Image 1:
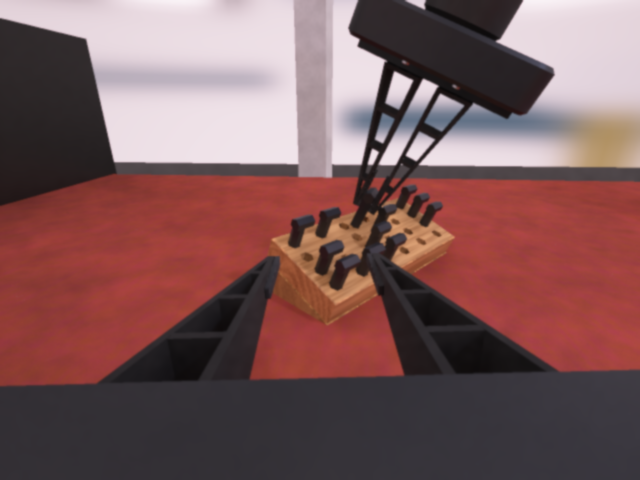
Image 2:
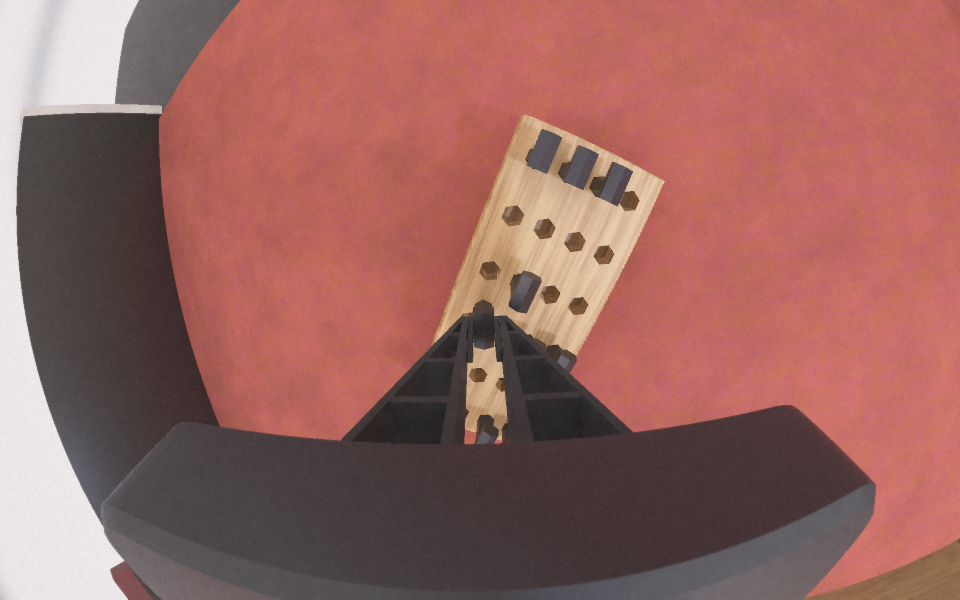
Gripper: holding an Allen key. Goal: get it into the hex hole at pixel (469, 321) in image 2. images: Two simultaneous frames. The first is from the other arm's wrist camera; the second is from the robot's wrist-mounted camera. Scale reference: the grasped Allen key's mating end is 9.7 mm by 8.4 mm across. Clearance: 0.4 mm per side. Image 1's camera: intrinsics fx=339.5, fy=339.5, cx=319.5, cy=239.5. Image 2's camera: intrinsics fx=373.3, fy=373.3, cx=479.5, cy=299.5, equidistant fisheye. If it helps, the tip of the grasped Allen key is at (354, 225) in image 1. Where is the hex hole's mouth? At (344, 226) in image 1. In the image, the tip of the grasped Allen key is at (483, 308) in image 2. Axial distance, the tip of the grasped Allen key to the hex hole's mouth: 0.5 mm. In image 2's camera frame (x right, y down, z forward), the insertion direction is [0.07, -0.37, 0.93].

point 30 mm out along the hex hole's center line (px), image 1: (355, 197)
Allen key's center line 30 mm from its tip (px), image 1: (369, 197)
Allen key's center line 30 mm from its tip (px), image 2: (483, 332)
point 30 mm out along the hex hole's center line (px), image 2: (462, 350)
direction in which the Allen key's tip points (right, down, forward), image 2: [0.00, -0.32, 0.95]
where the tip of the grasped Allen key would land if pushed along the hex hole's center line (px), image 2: (483, 307)
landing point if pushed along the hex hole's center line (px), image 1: (354, 226)
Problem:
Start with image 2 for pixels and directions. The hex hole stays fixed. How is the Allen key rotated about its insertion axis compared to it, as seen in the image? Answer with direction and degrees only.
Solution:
counterclockwise 23 degrees
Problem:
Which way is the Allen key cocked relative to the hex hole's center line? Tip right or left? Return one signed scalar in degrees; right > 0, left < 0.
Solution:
-3
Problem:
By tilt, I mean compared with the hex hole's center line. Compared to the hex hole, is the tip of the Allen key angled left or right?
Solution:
Left.
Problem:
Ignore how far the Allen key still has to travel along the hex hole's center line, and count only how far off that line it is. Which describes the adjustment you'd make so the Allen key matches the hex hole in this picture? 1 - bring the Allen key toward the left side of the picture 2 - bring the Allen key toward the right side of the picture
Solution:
1
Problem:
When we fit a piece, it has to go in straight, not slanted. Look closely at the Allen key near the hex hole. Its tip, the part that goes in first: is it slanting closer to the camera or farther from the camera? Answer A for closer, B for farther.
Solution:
B
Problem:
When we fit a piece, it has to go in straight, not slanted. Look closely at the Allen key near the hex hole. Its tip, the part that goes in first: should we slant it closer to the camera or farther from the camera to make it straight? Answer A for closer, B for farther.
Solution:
A
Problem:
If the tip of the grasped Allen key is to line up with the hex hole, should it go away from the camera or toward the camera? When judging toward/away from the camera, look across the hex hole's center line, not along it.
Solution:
away
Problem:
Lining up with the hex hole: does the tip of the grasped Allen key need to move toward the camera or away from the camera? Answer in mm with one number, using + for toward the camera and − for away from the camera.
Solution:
-8.7
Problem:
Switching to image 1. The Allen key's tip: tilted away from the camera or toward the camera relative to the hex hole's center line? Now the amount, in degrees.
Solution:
toward, 3°
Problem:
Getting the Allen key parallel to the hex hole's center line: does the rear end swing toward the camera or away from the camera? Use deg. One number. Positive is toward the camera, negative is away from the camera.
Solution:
3
